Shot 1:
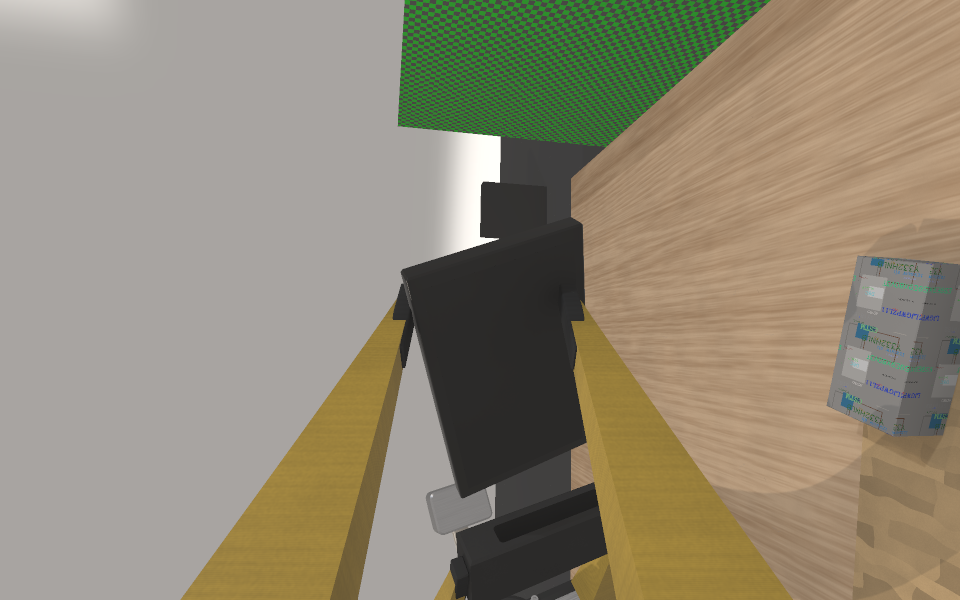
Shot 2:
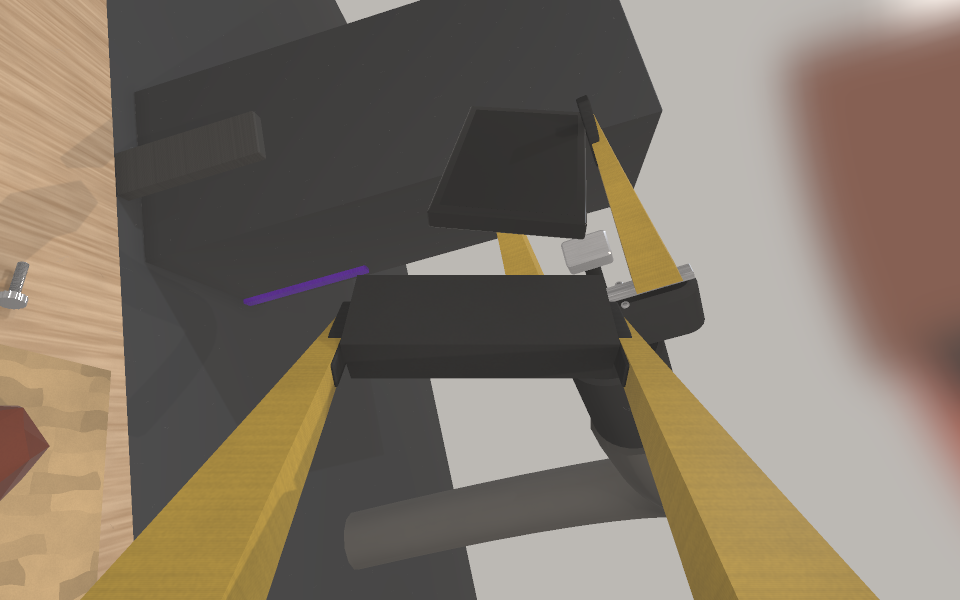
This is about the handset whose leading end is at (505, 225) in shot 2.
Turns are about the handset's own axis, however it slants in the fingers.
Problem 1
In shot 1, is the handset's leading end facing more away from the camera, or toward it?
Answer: Away
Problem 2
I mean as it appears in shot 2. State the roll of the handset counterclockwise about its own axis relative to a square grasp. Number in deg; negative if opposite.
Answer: -23.6
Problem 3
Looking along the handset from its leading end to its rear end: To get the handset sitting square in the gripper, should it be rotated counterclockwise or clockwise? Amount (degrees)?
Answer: 23.6° counterclockwise
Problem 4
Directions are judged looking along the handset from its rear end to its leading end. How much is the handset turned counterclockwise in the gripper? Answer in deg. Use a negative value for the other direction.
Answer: 23.6
